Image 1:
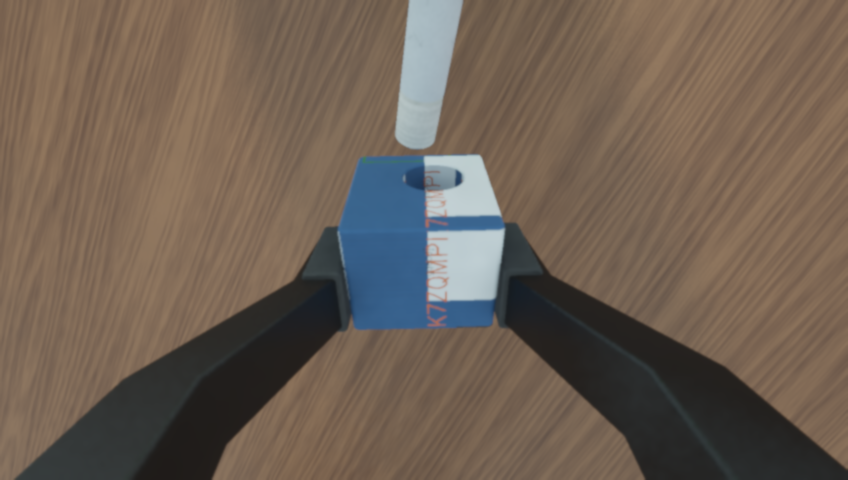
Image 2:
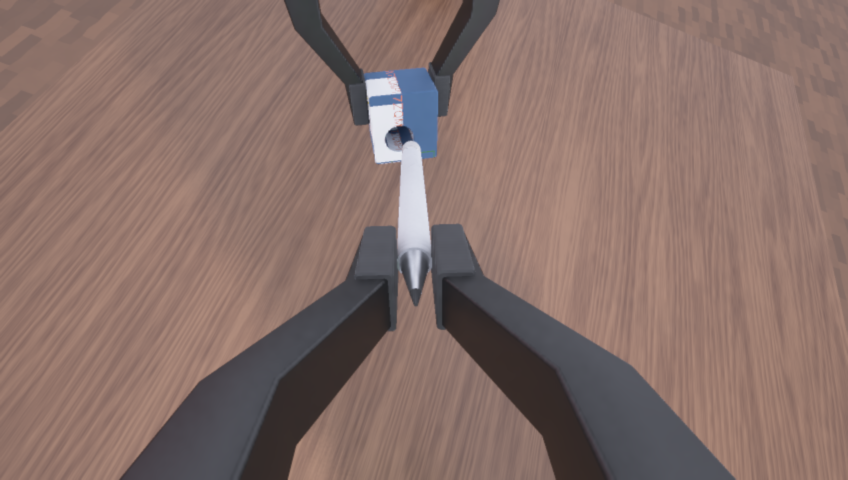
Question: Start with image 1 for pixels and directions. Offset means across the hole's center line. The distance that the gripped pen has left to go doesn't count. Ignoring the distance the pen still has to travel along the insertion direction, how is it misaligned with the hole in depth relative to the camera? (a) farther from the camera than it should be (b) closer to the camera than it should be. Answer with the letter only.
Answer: a
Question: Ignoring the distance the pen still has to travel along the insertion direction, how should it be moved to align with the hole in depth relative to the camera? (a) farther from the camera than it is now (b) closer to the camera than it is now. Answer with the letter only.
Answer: b
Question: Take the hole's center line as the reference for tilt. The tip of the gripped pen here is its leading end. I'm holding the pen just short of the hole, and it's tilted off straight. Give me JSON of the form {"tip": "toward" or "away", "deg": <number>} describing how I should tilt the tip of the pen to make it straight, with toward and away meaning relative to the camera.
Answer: {"tip": "toward", "deg": 17}
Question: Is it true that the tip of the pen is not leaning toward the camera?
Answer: Yes
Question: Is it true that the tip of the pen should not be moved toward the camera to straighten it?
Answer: No
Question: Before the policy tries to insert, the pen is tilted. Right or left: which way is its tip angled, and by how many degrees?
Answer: Left, 9 degrees
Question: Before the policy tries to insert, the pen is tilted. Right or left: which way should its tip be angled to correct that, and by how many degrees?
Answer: Right, 9 degrees
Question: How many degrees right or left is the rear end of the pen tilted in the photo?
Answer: 9° right.
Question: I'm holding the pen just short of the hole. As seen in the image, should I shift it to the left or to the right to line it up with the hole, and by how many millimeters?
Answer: To the right, 5.0 mm
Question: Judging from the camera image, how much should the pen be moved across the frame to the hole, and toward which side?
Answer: 5.0 mm toward the right
